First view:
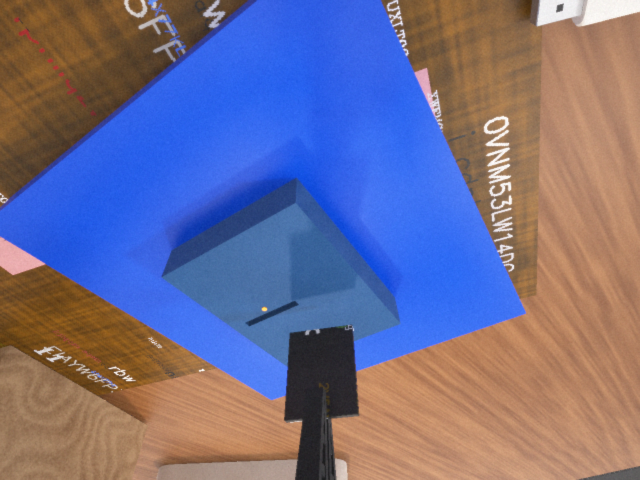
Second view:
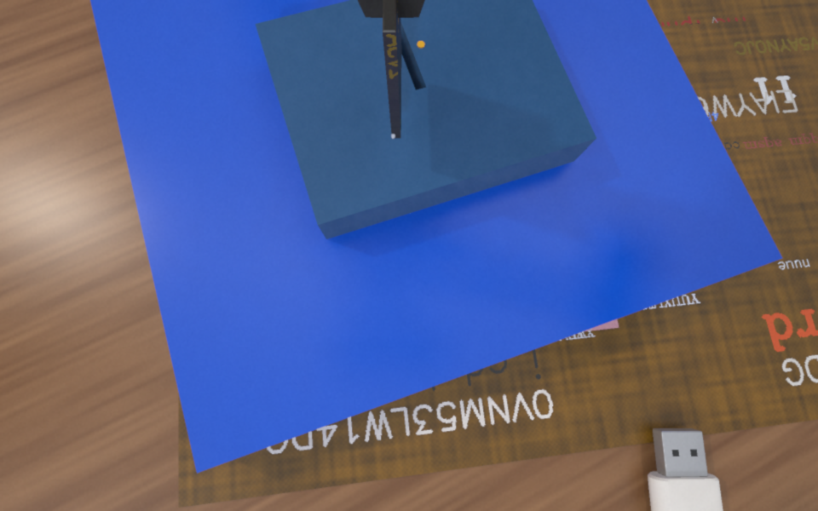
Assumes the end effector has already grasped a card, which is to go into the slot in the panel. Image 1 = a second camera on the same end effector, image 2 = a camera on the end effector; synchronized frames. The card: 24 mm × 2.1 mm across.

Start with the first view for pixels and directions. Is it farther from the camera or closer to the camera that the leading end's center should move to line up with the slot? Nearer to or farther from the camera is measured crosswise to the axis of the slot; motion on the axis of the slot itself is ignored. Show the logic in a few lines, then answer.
The first view: leading end at (321, 329), slot at (271, 313)
The second view: leading end at (396, 92), slot at (405, 49)
Let g be the gap along the axis, d the offset away from the first view's camera, and s the offset to the right in the first view
s ≈ 19.4 mm
In the first view it looks 4.6 mm out along the axis: 0.8 g + 0.6 d - 0.05 s = 4.6
In the second view it looks -1.6 mm across the axis (right is positive): -0.96 d - 0.26 s = -1.6
Solving: g = 9.7 mm, d = -3.6 mm
Answer: Farther
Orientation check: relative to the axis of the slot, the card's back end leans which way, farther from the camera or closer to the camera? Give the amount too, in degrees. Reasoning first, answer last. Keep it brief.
If it were straight, the card would be seen about 55° from end-on
It's seen about 58° from end-on
Its back end leans 58 - 55 = 3° farther from the camera, so its leading end points closer to the camera
Answer: Farther, 3°
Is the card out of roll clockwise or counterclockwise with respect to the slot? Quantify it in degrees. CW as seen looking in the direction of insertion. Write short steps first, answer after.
Across its leading end, its midline runs from (290, 333) to (352, 325)
Matched to the slot, that would run from (295, 338) to (348, 320)
So it's rolled about 19° clockwise
Answer: Clockwise, 19°
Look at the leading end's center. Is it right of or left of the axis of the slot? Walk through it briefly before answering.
Leading end at (321, 329), slot at (271, 313)
Gap along the axis ≈ 9.6 mm
Pushed straight in, it lands at (320, 309)
Its miss has a component of 49.0 px right
Scale that way ≈ 2.53 px/mm
Offset = 49.0 / 2.53 = 19.4 mm
Answer: Right
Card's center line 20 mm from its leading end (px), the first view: (321, 381)
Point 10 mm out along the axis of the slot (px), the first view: (269, 335)
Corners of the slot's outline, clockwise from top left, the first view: (244, 322), (294, 300), (299, 304), (249, 326)
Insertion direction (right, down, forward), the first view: [-0.02, -0.67, 0.74]
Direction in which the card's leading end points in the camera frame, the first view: [0.00, -0.71, 0.71]
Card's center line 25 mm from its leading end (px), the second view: (392, 5)
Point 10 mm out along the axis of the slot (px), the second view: (407, 20)
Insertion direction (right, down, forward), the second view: [-0.05, 0.21, 0.98]
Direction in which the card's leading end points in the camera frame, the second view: [0.00, 0.25, 0.97]
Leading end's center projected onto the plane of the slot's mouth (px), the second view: (396, 115)
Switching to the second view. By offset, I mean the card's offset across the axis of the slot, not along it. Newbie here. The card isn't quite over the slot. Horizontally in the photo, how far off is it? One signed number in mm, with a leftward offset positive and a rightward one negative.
+1.8 mm
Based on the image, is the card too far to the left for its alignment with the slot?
Yes
